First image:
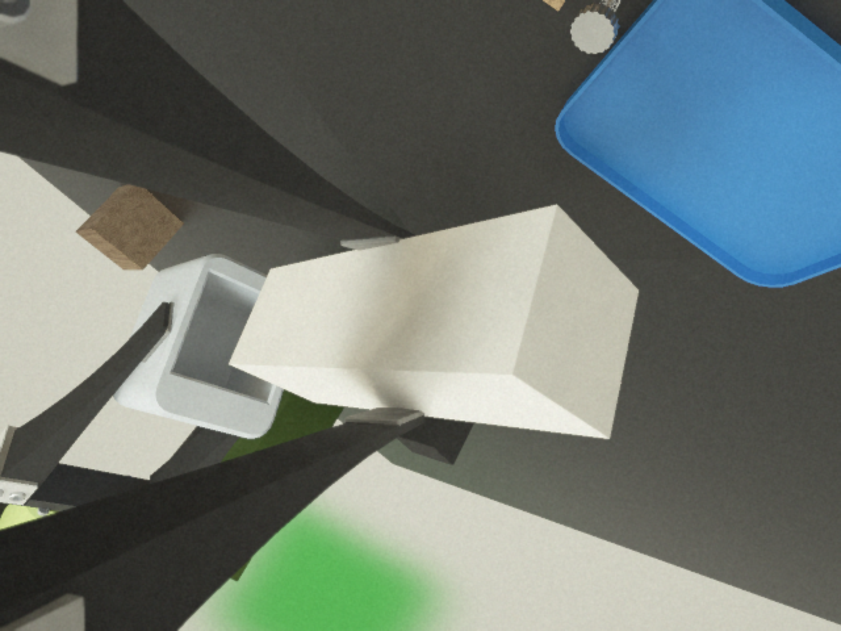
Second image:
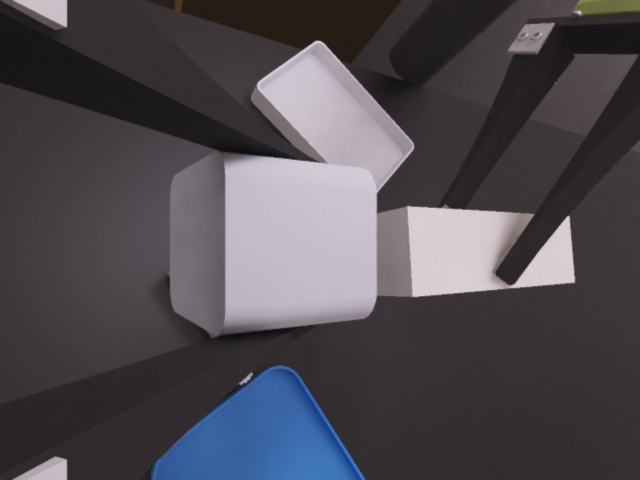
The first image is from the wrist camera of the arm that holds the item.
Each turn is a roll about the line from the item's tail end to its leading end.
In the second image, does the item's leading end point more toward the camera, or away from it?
Toward
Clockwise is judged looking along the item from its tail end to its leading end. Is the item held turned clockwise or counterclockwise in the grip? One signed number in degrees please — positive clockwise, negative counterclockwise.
26
